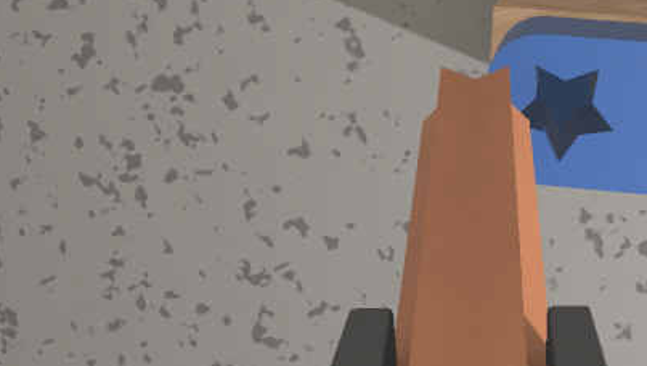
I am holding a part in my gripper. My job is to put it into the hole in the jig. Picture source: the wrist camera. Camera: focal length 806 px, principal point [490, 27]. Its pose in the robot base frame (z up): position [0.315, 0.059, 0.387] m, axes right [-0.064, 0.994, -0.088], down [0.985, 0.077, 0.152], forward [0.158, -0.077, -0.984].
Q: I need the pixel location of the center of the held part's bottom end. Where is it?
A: [475, 106]

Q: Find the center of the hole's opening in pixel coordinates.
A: [562, 110]

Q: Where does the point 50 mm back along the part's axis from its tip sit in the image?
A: [472, 265]

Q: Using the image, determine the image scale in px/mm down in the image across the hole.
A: 4.3

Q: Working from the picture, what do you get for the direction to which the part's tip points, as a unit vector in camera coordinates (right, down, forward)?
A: [-0.01, -0.42, 0.91]

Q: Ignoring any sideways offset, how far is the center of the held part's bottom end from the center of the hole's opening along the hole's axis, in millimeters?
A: Hard to tell from nearly end-on: roughly 6 to 25 mm. A side view would help.

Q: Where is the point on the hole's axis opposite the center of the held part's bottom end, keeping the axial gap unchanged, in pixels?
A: [562, 123]

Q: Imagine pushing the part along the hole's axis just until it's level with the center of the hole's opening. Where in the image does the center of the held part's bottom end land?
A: [481, 93]

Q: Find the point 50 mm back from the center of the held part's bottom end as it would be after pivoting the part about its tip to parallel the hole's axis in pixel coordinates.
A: [441, 186]

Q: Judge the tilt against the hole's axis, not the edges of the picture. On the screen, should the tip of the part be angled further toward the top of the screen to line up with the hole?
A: No

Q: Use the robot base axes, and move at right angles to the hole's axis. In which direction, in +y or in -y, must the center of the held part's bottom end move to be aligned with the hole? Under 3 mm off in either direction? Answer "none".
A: +y

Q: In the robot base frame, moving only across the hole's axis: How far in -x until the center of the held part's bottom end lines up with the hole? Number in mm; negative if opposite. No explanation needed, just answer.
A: -2.2

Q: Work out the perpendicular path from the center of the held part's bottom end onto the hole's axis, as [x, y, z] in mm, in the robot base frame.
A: [2.2, 18.9, 0.0]

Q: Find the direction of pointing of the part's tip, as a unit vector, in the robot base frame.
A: [-0.27, -0.11, -0.96]

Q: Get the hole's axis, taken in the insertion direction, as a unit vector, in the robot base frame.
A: [0.00, 0.00, -1.00]

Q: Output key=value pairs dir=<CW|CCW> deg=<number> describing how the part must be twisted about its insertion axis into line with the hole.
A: dir=CW deg=4

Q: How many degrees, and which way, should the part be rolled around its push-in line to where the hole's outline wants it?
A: 4° clockwise.

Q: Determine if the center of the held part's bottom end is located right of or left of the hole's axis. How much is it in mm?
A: left, 18.7 mm

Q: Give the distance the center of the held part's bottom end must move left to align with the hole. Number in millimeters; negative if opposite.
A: -18.7

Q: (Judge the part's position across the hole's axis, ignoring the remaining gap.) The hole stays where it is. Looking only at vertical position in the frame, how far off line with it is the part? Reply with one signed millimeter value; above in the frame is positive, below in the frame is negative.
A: +3.4 mm

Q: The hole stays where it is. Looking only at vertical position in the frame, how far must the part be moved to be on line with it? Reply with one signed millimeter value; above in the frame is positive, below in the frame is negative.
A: -3.4 mm

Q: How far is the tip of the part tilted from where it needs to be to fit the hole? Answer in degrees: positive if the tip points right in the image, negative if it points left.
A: -5°
